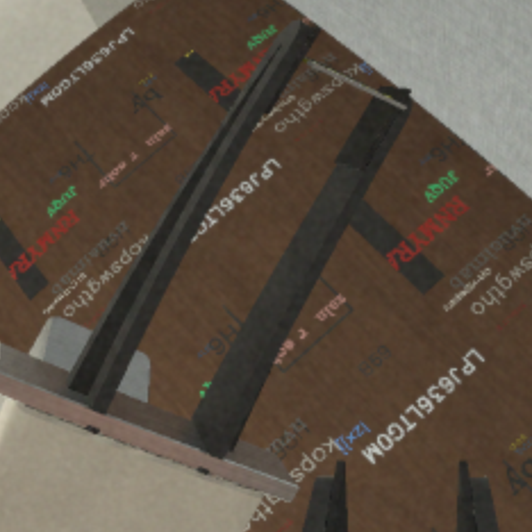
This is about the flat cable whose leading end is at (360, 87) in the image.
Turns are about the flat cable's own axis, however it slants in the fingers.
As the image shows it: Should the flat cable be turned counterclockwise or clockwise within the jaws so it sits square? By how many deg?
clockwise, 8.4 degrees
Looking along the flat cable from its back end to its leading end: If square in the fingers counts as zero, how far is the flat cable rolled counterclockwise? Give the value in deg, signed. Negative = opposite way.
-8.4
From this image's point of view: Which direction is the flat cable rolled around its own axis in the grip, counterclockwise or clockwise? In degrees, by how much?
counterclockwise, 8.4 degrees
